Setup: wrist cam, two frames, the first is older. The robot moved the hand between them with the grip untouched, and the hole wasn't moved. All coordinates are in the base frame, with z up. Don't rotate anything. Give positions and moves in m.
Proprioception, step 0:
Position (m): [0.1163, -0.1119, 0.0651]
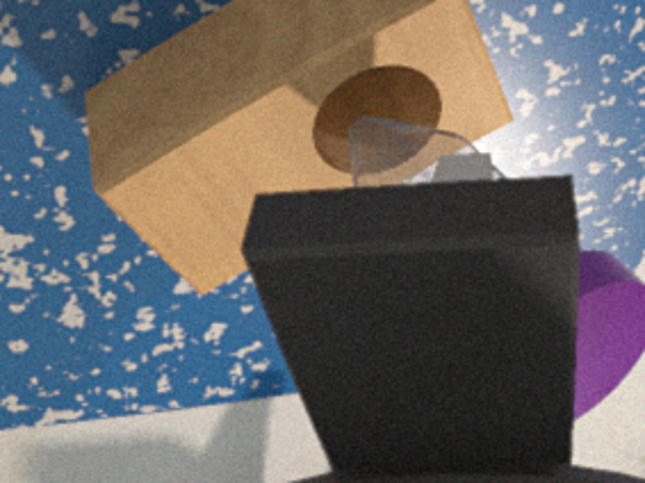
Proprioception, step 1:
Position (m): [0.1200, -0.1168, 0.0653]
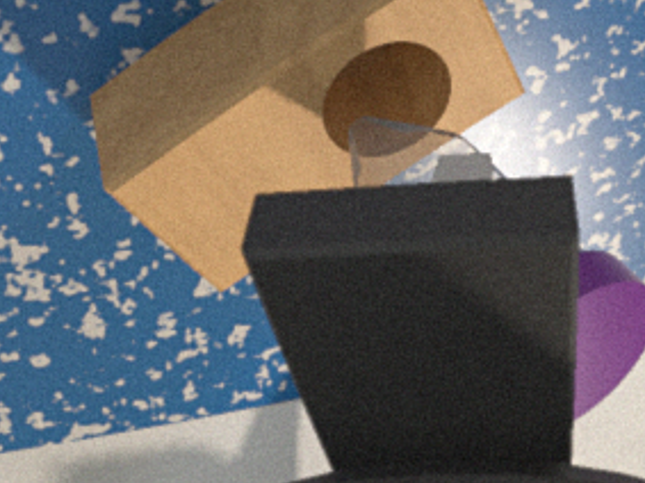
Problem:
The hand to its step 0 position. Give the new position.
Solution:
[0.1163, -0.1119, 0.0651]
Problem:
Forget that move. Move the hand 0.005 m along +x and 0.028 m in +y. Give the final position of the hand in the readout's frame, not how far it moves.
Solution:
[0.1250, -0.0888, 0.0653]
